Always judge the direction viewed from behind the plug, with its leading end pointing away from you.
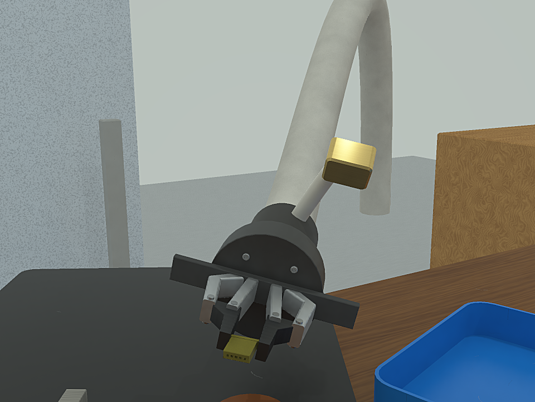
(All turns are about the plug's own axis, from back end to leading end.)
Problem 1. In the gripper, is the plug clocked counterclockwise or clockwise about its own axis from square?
Clockwise
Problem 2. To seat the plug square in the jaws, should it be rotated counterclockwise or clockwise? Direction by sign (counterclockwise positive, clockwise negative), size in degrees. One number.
8
